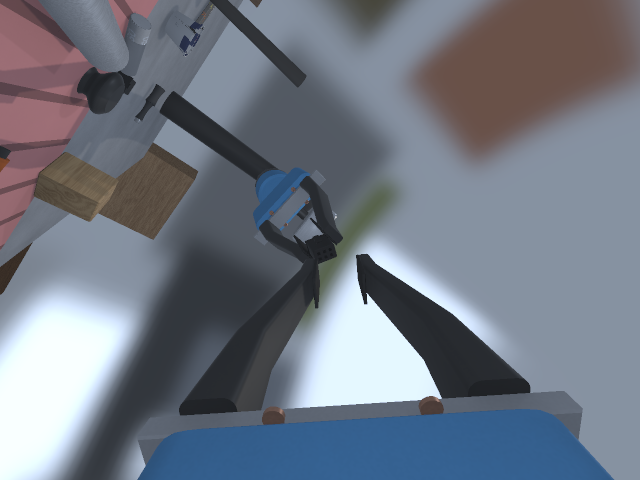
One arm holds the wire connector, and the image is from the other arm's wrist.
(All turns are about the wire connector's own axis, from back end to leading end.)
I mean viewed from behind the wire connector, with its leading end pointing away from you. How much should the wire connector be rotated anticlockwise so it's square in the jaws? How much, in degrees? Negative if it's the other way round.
-29
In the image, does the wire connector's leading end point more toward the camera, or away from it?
Toward
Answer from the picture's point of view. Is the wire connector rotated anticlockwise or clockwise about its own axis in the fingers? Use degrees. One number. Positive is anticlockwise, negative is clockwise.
-29
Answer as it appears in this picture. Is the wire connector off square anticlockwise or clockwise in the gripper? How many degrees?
29° clockwise
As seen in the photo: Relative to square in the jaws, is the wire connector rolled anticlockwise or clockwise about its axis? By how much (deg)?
29° clockwise
